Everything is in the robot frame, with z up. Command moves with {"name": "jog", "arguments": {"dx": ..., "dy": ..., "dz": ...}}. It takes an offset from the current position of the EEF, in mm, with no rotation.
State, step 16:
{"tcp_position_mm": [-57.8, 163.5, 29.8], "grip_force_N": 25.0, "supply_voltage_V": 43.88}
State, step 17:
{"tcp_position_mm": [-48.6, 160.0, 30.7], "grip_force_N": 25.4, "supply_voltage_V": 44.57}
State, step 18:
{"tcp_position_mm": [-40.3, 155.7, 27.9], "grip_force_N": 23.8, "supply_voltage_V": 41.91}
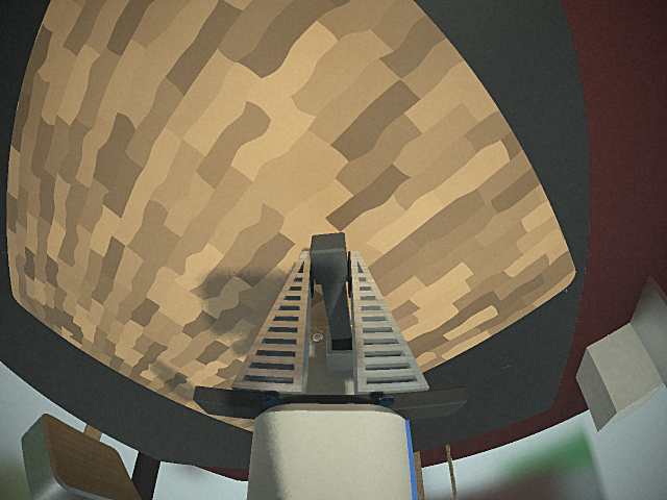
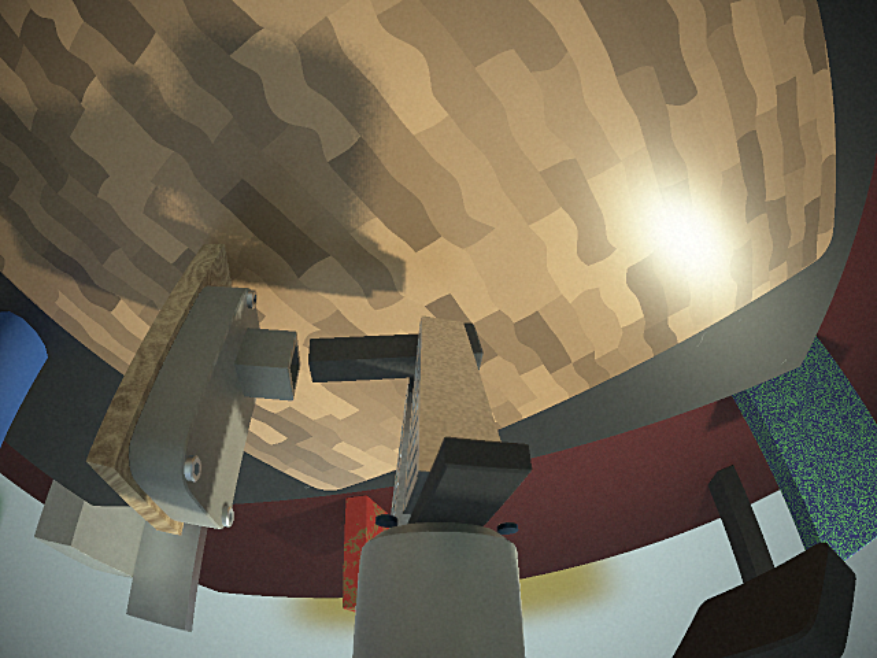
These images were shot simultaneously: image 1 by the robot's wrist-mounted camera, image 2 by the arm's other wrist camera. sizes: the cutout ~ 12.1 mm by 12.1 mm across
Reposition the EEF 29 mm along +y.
{"name": "jog", "arguments": {"dx": 0.0, "dy": 29.0, "dz": 0.0}}
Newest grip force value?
23.8 N
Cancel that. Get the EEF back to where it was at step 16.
{"name": "jog", "arguments": {"dx": -17.5, "dy": 7.8, "dz": 1.9}}
